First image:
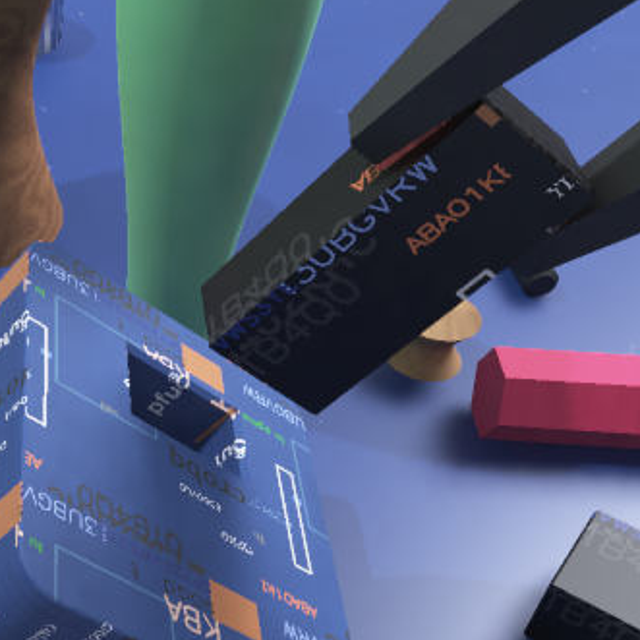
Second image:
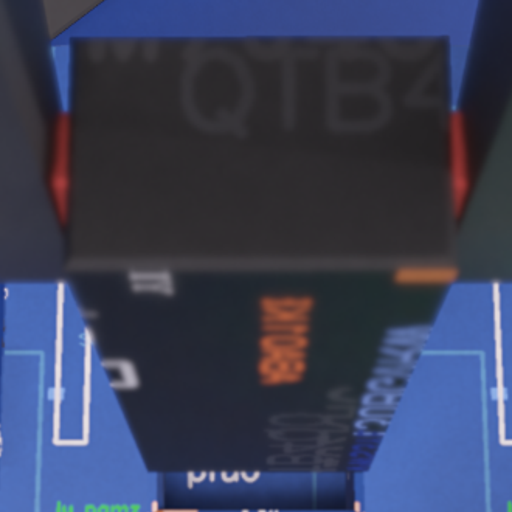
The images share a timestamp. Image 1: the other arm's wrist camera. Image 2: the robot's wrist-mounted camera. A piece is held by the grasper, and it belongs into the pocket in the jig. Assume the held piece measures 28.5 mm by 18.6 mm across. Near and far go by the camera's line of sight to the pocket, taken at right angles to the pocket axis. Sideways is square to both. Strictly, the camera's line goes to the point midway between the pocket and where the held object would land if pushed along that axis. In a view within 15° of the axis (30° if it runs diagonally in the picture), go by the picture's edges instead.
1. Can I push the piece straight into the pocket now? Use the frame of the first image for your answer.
Yes. It's lined up and straight, so push it straight in.
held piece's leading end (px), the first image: (256, 352)
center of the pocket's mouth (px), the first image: (188, 411)
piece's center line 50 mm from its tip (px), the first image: (461, 177)
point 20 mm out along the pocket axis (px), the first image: (256, 353)
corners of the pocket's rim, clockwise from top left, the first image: (130, 347), (235, 411), (245, 476), (135, 412)
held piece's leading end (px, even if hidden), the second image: (257, 404)
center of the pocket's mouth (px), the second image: (255, 443)
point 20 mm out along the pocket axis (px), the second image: (256, 404)
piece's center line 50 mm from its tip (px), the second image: (259, 231)
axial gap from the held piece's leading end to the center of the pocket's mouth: 20.0 mm
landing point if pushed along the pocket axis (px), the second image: (256, 443)
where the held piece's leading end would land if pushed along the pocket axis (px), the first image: (187, 411)
